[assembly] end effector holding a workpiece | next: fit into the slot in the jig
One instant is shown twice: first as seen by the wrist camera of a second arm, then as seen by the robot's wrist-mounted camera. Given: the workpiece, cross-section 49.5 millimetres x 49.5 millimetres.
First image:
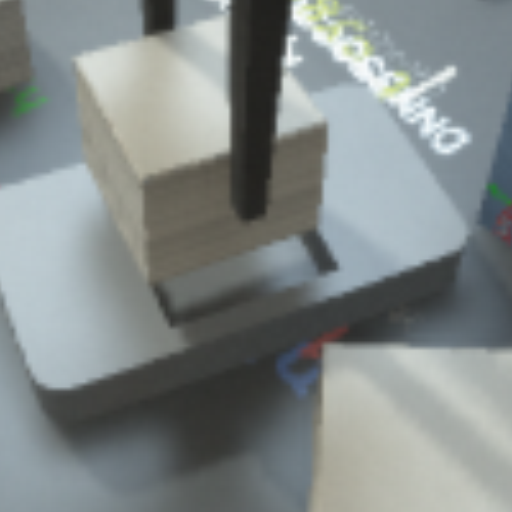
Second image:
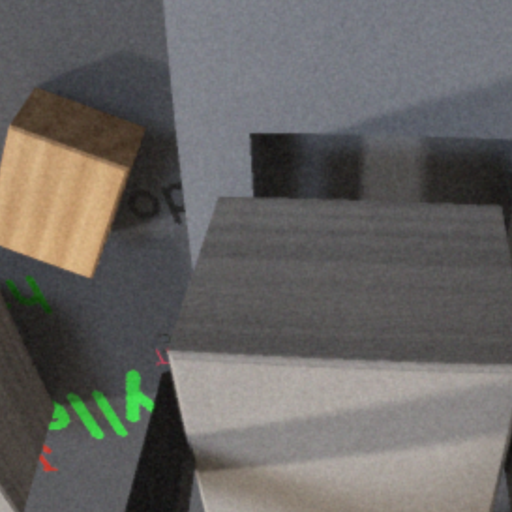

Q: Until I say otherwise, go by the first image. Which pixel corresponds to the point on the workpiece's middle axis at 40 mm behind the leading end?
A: [197, 87]
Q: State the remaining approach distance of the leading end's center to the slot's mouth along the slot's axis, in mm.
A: 13 mm
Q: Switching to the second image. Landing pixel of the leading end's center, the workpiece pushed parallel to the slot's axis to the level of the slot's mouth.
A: [358, 262]
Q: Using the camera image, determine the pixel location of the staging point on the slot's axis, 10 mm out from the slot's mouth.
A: [383, 276]
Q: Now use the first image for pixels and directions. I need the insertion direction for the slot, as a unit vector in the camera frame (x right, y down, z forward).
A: [-0.03, 0.69, 0.72]
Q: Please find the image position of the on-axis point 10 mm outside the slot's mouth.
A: [221, 208]
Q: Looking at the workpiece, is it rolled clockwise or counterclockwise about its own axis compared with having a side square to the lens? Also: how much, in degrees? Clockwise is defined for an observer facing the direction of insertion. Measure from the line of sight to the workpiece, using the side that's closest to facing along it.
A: counterclockwise, 23 degrees
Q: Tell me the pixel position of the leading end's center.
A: [198, 195]
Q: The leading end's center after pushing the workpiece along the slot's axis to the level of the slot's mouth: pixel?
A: [198, 224]
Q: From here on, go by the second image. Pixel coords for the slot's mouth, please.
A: [381, 243]
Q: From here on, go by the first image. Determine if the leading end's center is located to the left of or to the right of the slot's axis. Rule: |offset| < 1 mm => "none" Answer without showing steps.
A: left
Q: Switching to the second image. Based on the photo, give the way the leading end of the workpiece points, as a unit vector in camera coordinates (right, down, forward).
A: [0.06, -0.62, 0.79]
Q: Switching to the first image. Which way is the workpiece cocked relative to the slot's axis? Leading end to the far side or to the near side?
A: near side
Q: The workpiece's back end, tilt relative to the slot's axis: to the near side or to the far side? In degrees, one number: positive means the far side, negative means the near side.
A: 4
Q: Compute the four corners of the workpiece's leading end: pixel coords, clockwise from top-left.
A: [88, 164], [240, 118], [314, 228], [150, 284]
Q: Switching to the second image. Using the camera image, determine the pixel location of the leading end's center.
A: [358, 304]
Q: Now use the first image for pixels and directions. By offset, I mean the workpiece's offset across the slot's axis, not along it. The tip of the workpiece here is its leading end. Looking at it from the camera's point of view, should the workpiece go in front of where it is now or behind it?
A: front
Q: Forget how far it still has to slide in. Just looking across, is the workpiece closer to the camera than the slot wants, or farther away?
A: farther away
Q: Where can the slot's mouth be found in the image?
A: [221, 230]
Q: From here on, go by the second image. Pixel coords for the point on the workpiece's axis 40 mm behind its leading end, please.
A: [345, 472]
